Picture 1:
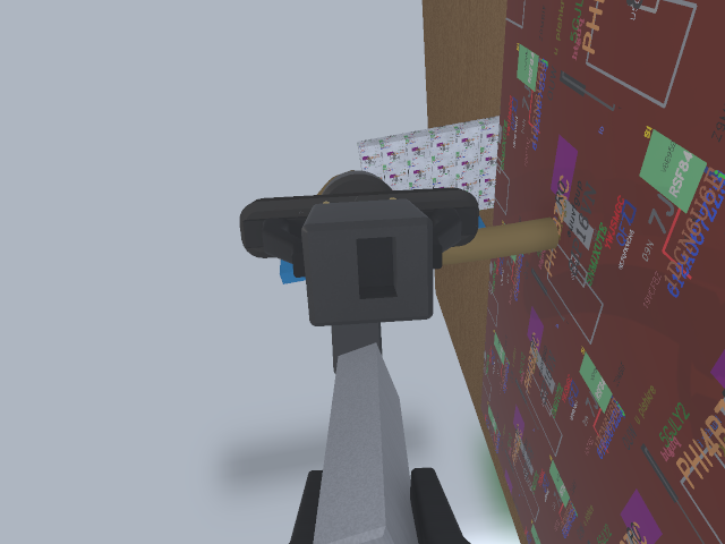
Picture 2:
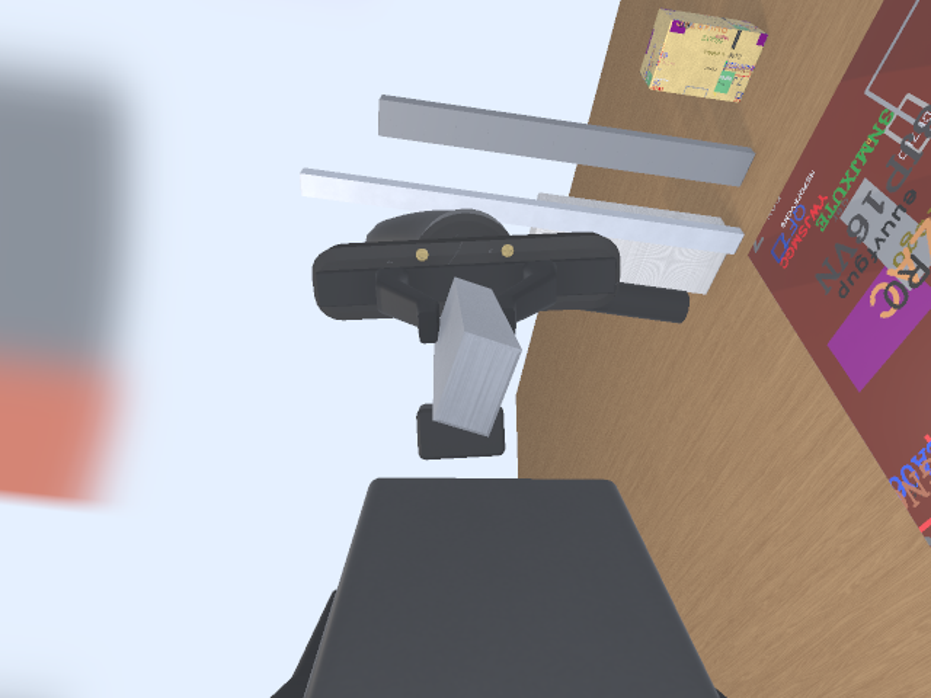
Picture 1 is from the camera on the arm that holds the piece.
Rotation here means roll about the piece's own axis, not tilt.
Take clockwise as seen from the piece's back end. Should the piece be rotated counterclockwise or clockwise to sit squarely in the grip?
clockwise
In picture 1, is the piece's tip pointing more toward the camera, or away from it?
away
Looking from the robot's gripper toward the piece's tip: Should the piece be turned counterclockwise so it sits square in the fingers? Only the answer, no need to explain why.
no
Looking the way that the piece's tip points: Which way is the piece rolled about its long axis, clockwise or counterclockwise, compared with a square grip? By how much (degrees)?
counterclockwise, 21.9°
